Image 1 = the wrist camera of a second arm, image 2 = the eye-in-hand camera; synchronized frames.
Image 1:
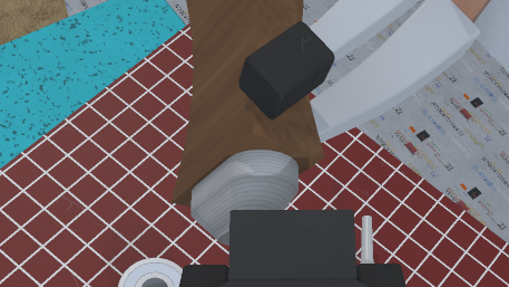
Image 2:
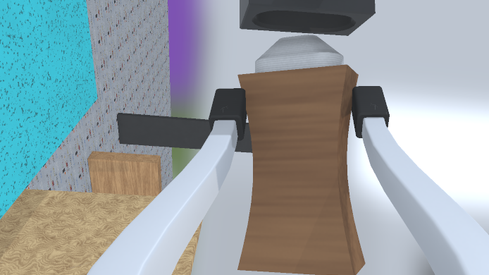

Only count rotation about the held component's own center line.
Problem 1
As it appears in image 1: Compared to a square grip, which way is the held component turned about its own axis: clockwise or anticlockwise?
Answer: Clockwise
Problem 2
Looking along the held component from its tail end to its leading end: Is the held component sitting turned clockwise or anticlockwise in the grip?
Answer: Anticlockwise
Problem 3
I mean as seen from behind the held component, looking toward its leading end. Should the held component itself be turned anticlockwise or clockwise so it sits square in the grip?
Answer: Clockwise
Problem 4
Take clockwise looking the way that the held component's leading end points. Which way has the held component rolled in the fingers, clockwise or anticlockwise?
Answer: Anticlockwise
